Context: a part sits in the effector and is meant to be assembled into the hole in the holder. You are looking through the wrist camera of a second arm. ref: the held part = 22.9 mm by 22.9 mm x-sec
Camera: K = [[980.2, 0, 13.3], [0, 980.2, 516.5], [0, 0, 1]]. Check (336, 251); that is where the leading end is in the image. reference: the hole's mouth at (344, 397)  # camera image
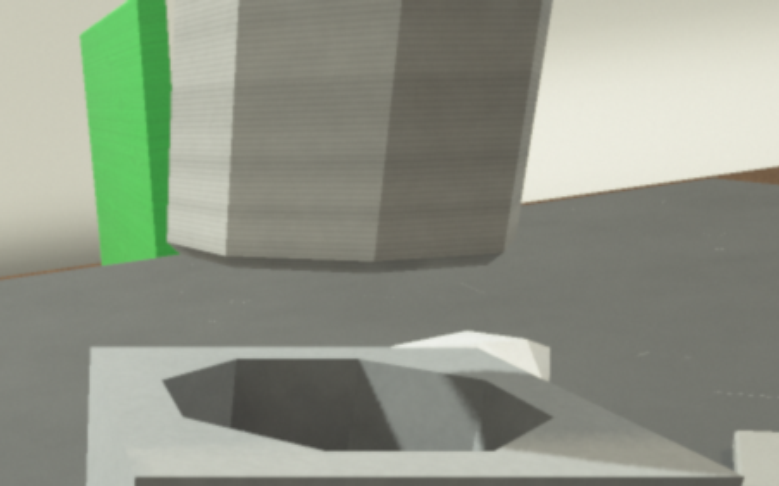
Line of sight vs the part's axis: 83 degrees
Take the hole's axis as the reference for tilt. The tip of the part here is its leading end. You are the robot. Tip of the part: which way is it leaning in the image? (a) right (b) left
a
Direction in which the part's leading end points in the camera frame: [0.03, 0.93, 0.37]
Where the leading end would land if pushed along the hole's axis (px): (320, 390)
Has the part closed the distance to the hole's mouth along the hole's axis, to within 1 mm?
No
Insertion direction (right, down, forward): [0.00, 0.93, 0.37]
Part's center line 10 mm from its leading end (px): (350, 104)
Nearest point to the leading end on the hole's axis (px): (362, 255)
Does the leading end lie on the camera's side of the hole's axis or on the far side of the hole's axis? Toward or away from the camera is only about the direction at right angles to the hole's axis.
Far side
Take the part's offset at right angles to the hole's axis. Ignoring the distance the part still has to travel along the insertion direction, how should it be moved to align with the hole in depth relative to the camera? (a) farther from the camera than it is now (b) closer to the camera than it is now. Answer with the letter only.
b
